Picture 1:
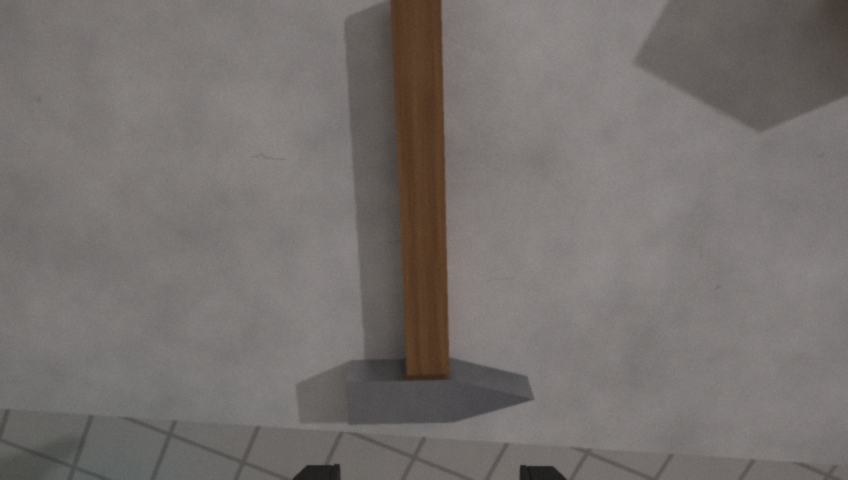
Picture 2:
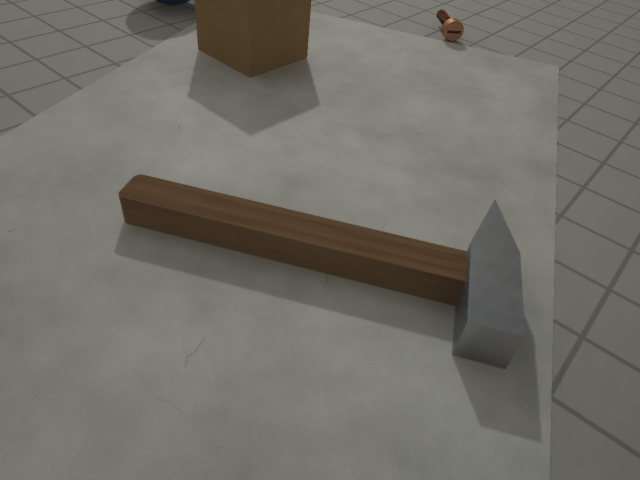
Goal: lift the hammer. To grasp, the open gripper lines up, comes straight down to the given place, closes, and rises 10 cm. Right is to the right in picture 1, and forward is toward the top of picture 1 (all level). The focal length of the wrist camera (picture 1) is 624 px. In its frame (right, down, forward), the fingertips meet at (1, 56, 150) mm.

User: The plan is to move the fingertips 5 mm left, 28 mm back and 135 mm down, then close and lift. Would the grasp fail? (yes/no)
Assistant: yes

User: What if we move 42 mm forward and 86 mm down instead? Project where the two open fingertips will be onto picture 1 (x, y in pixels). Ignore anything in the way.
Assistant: (369, 217) and (491, 218)

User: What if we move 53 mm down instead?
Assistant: (363, 369) and (496, 369)
